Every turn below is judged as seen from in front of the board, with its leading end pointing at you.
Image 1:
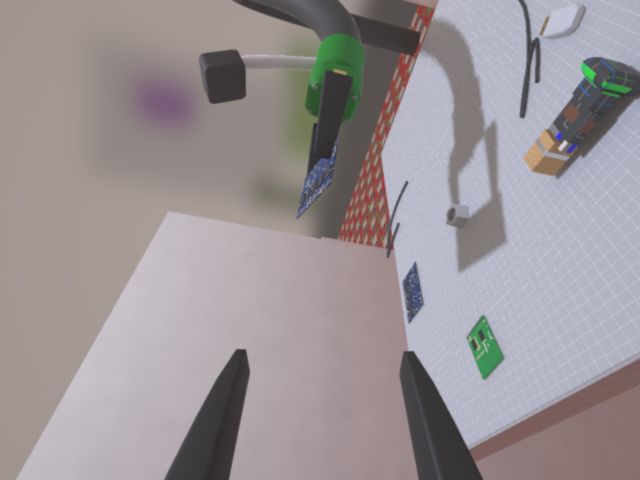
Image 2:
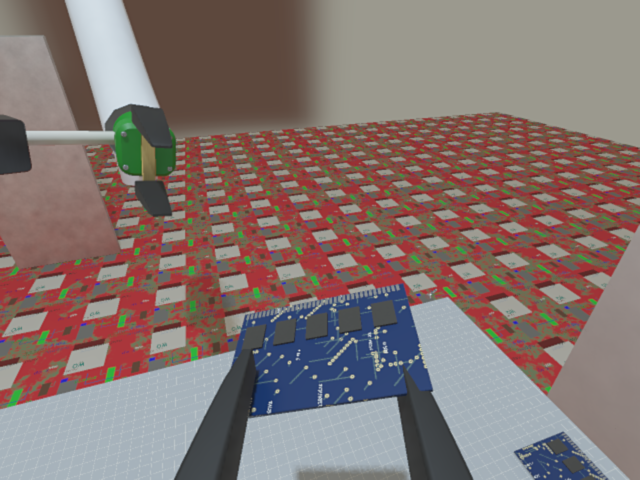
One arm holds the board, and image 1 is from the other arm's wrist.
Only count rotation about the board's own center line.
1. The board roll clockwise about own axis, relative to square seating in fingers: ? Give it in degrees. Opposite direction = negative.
16
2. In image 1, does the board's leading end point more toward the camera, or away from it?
Toward
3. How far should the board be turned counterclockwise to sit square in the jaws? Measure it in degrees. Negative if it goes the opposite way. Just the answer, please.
16
